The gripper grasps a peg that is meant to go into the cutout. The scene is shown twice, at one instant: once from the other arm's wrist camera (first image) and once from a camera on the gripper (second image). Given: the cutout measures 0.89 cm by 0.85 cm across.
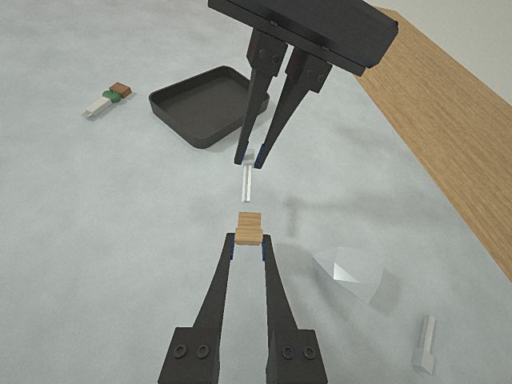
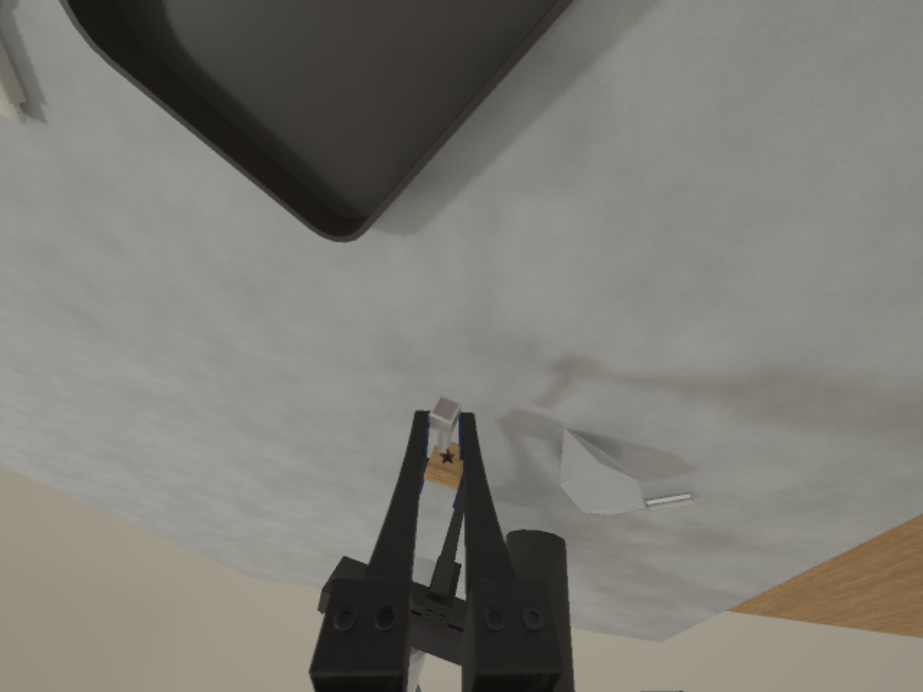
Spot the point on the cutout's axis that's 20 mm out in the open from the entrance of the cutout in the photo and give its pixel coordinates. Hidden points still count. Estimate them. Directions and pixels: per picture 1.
(250, 192)
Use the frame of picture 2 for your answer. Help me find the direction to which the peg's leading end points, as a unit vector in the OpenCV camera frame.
[-0.08, 0.56, 0.83]
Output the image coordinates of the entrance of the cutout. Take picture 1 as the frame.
(249, 214)
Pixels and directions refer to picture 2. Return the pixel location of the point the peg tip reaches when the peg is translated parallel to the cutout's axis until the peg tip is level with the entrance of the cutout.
(441, 454)
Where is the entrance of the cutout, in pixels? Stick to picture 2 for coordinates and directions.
(447, 456)
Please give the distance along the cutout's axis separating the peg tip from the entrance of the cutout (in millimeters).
11.2
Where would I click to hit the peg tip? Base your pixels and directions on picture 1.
(246, 201)
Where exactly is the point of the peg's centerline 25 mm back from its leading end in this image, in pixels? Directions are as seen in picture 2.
(443, 430)
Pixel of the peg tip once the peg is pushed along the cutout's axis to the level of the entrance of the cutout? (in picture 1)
(245, 214)
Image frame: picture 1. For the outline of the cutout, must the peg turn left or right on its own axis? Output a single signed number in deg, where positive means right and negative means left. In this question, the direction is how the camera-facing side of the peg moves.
+7
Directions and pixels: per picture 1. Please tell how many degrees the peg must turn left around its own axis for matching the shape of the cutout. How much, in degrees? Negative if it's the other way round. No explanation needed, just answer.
-7
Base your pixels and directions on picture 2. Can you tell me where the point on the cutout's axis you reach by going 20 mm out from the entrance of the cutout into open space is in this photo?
(449, 444)
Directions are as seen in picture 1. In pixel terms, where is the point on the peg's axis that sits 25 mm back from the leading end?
(247, 175)
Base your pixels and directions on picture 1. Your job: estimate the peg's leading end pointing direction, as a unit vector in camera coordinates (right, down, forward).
[-0.03, 0.94, -0.34]
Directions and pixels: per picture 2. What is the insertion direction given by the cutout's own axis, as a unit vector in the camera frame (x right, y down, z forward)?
[-0.09, 0.57, 0.82]
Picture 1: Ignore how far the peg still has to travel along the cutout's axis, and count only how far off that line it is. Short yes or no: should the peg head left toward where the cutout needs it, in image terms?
No
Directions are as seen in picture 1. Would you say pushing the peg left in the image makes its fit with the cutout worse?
Yes
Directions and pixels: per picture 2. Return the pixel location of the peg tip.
(442, 447)
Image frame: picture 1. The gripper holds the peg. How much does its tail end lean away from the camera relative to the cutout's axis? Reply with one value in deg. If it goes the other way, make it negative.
-1
